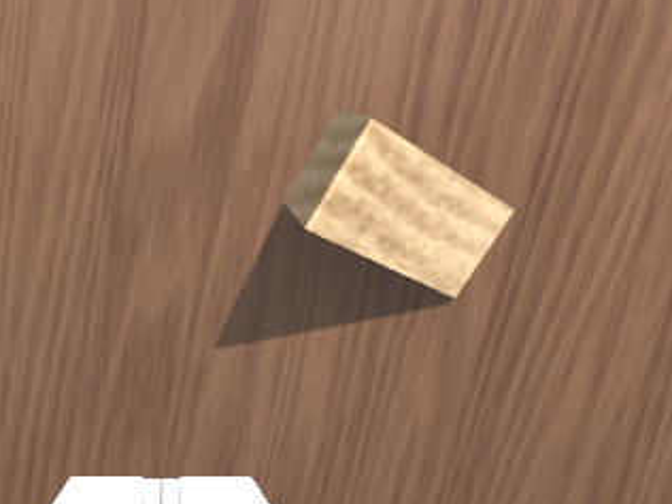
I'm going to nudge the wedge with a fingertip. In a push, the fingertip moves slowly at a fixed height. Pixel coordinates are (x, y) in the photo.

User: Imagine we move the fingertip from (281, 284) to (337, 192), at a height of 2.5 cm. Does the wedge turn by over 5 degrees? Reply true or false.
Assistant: true
